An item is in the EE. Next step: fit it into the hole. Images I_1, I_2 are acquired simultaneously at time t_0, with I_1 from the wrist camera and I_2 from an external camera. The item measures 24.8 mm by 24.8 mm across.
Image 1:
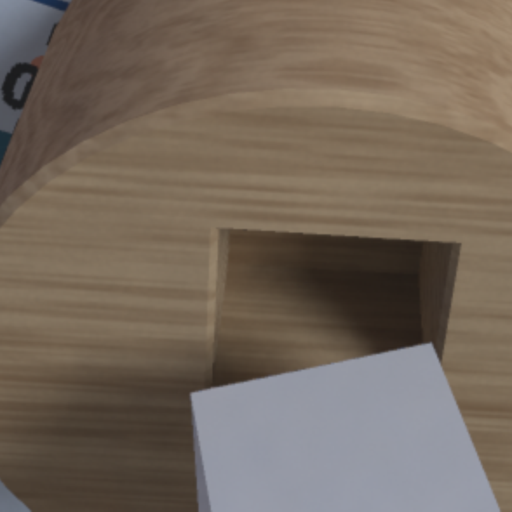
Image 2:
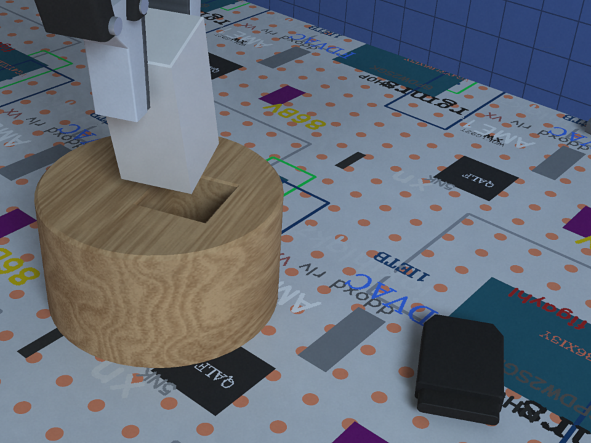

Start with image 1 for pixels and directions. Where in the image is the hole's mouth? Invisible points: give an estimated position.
(327, 325)

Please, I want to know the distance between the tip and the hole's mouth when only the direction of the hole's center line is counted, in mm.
10 mm

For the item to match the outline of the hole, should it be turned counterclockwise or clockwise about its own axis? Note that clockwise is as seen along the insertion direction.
Clockwise

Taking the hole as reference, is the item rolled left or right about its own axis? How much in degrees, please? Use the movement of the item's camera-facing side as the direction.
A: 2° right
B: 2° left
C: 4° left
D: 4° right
C

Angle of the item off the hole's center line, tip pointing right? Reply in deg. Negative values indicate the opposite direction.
-15

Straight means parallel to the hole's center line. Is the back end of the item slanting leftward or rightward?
It slants rightward.

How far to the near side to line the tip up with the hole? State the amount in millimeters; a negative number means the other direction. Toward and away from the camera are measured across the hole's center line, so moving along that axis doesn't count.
6

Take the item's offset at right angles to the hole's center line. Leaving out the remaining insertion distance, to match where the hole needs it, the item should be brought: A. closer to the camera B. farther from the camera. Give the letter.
A

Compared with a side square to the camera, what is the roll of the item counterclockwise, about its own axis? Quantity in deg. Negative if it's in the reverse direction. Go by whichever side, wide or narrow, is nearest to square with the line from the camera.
-10

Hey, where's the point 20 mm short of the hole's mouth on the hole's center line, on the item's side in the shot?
(323, 489)

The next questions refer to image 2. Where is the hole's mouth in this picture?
(187, 194)

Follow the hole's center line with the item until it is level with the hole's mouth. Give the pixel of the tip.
(172, 188)

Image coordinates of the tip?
(171, 161)

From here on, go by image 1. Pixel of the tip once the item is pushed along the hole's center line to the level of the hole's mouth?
(315, 364)

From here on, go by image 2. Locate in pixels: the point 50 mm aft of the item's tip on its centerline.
(149, 38)

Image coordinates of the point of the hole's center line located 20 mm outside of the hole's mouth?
(186, 142)

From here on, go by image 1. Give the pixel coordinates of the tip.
(313, 446)

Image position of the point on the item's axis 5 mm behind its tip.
(324, 487)

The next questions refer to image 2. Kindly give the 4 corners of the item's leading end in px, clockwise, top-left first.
(153, 132), (217, 145), (190, 193), (123, 179)

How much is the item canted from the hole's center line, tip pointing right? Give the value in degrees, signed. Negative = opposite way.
6

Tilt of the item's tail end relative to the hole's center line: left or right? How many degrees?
Left, 6°
